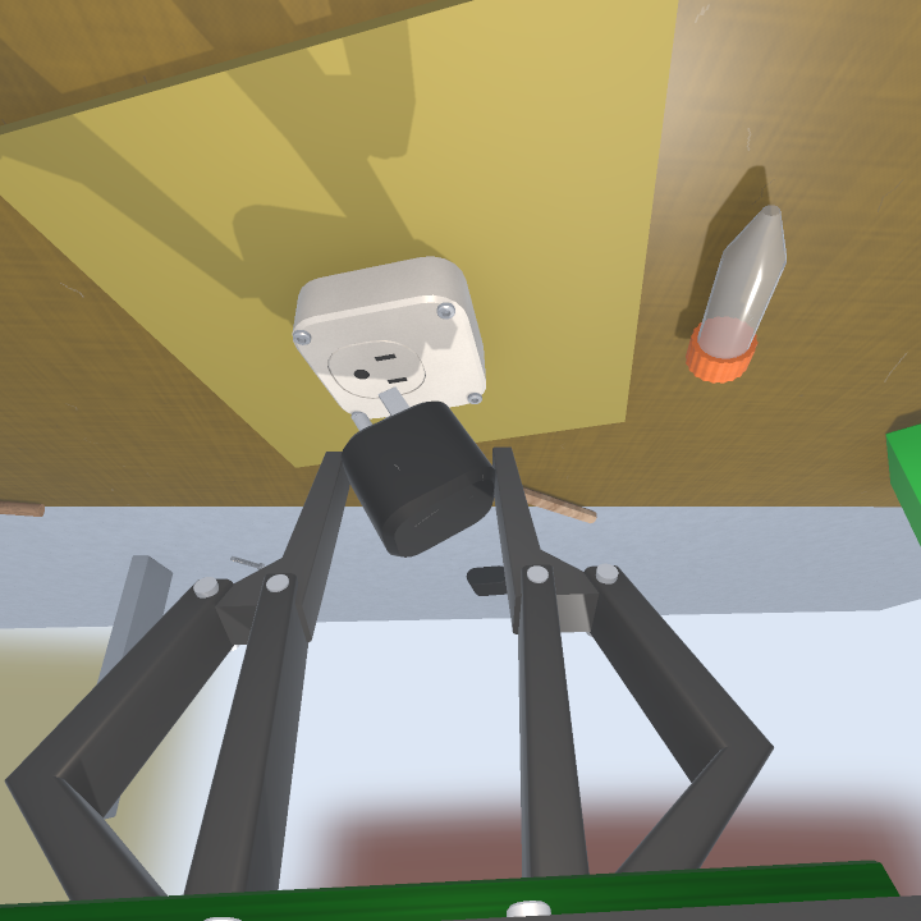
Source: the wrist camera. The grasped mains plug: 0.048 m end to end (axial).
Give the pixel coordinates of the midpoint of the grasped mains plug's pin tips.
(375, 409)
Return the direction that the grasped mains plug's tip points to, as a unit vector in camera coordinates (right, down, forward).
[-0.51, -0.73, 0.46]
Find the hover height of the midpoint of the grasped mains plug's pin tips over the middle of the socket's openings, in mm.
16.1
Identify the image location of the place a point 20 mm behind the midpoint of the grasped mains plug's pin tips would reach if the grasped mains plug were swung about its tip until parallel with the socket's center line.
(372, 462)
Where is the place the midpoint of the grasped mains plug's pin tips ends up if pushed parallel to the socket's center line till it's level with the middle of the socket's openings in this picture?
(377, 371)
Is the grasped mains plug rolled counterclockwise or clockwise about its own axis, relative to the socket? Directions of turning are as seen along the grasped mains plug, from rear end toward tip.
clockwise
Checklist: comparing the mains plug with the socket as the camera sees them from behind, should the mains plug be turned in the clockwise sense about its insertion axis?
No
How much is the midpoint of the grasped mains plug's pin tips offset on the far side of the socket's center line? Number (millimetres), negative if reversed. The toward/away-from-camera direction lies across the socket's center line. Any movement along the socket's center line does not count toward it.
-0.1
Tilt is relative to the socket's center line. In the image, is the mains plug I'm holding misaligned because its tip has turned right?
No
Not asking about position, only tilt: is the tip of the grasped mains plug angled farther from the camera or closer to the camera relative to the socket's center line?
farther
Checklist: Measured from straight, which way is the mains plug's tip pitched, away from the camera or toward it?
The tip is pitched 10° away from the camera.
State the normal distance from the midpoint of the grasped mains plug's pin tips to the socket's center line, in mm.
0.1
